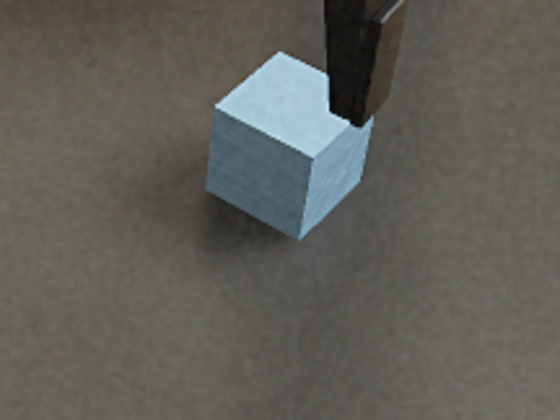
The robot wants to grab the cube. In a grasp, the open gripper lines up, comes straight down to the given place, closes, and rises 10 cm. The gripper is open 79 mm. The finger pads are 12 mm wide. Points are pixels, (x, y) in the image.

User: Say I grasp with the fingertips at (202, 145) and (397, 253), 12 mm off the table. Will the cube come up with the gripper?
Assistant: Yes
